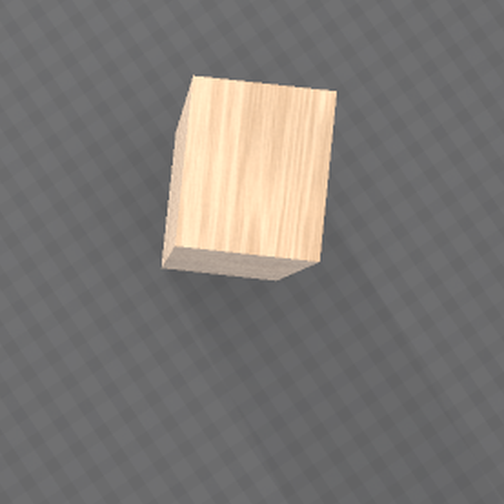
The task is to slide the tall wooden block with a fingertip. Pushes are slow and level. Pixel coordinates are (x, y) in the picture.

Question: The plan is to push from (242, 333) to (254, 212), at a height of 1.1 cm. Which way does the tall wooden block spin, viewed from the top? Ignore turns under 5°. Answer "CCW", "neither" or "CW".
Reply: CCW
